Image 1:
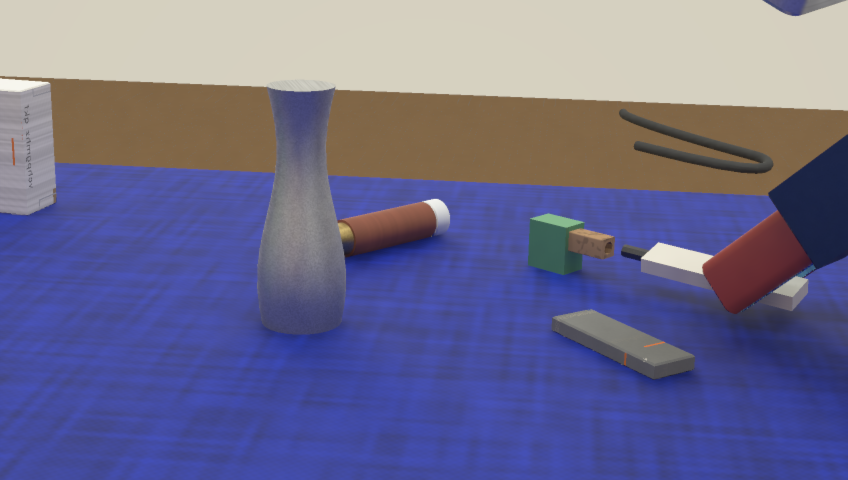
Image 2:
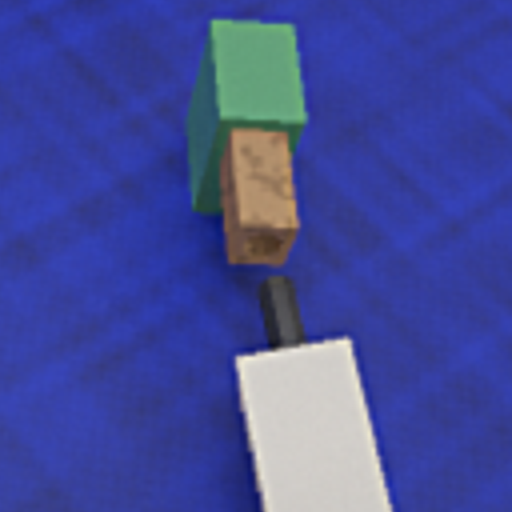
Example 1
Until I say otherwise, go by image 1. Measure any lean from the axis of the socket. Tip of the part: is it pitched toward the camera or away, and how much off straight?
Toward, 7°
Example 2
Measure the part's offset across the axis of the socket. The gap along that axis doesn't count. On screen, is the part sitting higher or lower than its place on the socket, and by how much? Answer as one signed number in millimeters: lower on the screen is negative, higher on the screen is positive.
+0.6 mm
